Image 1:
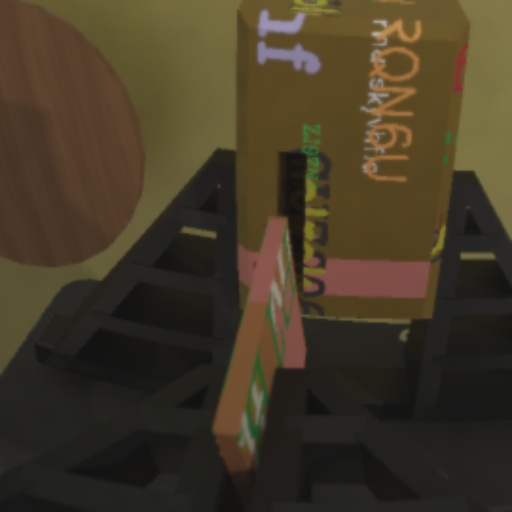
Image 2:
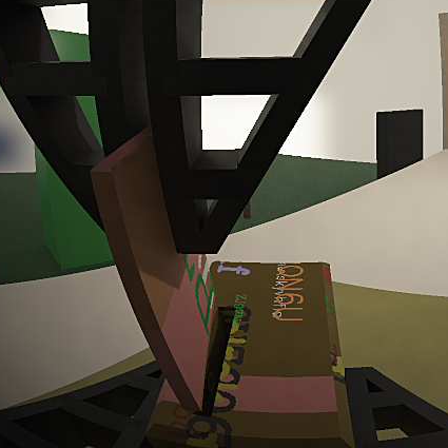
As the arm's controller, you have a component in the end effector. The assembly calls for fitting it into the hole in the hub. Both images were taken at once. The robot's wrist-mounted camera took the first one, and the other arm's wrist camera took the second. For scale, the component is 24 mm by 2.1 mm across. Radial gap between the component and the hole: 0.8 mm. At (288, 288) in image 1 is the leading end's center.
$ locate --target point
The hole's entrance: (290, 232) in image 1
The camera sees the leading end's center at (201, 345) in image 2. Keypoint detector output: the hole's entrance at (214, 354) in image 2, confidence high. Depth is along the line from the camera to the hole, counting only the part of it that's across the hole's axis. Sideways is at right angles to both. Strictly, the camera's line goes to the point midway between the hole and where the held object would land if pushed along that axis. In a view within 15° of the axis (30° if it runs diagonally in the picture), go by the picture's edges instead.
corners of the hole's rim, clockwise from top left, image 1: (277, 151), (307, 153), (302, 301), (276, 299)
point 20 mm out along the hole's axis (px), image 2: (188, 258)
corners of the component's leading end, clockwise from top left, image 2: (204, 295), (216, 295), (202, 412), (184, 411)
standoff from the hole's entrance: 6.9 mm

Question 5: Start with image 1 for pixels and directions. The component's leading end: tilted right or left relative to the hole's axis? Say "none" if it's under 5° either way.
none

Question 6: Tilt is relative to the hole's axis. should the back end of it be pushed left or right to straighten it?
right

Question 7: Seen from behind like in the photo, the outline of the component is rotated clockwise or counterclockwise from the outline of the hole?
counterclockwise

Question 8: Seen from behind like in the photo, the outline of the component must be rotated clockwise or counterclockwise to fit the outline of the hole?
clockwise
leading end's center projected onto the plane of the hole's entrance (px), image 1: (292, 256)
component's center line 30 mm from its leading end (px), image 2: (149, 149)
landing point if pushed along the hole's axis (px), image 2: (211, 373)

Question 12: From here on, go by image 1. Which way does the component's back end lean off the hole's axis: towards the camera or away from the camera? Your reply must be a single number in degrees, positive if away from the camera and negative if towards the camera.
+1
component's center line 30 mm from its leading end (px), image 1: (252, 483)

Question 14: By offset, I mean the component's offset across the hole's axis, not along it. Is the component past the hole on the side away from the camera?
Yes

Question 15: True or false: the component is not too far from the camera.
False
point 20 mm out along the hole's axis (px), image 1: (275, 336)
